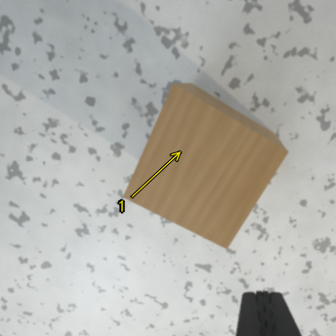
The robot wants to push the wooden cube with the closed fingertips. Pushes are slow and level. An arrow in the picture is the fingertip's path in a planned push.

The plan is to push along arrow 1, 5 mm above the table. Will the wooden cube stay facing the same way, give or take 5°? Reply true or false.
false
